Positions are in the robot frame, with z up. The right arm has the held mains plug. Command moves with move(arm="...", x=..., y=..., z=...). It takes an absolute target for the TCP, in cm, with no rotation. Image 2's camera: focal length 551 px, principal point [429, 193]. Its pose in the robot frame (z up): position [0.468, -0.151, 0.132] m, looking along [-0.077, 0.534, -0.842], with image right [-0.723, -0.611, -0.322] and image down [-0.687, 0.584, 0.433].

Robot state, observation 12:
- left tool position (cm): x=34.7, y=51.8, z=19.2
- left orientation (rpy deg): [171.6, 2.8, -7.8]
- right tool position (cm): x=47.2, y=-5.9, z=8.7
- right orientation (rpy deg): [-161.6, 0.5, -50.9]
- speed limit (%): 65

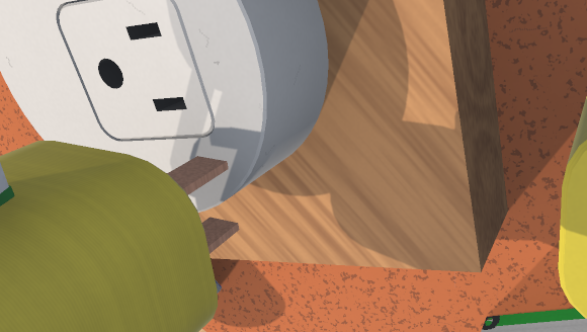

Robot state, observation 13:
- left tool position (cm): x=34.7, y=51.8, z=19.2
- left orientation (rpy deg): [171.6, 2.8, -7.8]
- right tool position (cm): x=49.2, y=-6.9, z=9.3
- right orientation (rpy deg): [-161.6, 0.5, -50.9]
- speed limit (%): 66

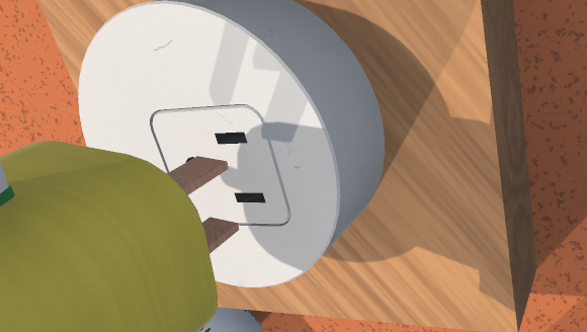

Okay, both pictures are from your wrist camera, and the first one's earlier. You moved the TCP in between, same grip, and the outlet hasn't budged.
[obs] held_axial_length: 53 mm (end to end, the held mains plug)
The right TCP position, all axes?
x=49.2, y=-6.9, z=9.3
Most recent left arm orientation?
[171.6, 2.8, -7.8]
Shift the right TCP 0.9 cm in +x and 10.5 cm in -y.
move(arm="right", x=50.1, y=-17.4, z=9.3)
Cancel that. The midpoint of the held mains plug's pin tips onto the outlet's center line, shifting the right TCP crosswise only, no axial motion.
move(arm="right", x=49.3, y=-6.8, z=9.3)
